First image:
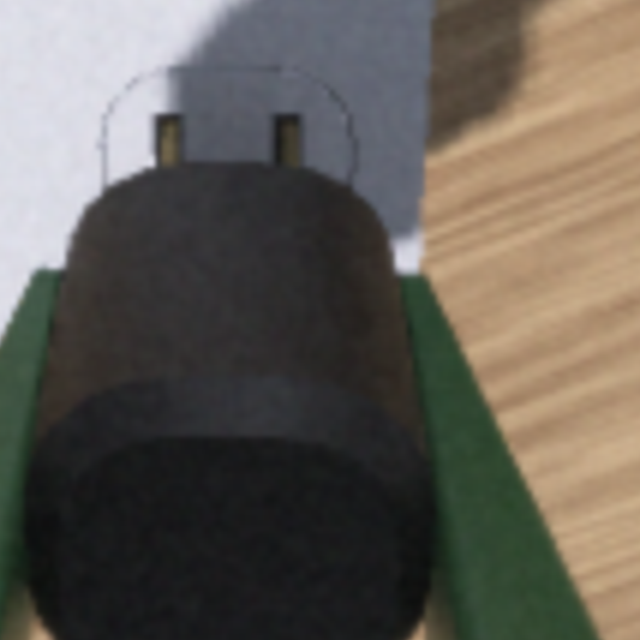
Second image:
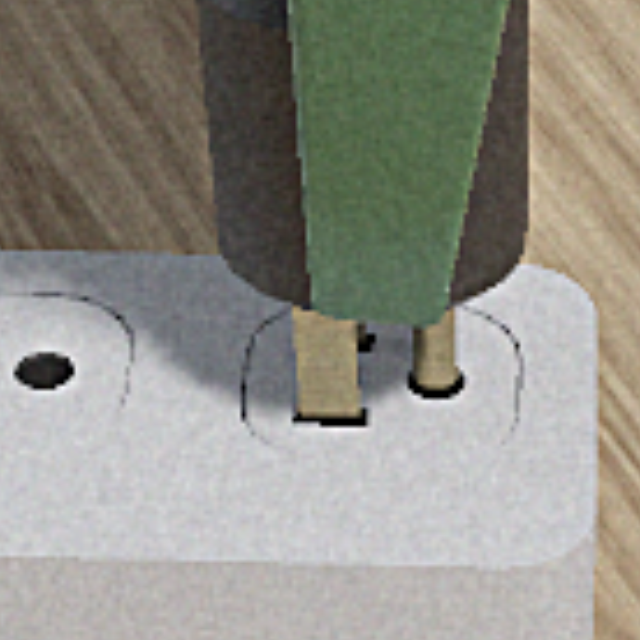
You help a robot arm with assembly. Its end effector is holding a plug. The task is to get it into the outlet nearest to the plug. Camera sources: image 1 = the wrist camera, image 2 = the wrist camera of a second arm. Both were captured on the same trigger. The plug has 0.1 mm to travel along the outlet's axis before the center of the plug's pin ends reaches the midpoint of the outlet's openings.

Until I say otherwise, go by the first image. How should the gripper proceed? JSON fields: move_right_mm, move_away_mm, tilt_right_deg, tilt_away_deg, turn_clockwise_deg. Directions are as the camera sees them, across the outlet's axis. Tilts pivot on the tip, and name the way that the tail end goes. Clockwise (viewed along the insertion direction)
{"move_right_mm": -0.3, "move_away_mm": 0.1, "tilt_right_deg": 0, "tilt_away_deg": 0, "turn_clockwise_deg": 0}
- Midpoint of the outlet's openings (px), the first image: [227, 187]
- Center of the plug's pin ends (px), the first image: [230, 188]
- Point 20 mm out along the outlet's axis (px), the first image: [226, 303]
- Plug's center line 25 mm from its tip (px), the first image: [229, 337]
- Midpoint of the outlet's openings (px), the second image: [382, 379]
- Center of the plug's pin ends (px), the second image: [381, 376]
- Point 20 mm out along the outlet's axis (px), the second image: [375, 218]
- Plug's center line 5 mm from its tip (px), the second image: [379, 337]
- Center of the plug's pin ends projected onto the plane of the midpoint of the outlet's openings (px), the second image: [381, 377]
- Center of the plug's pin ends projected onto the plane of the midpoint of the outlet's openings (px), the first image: [230, 187]
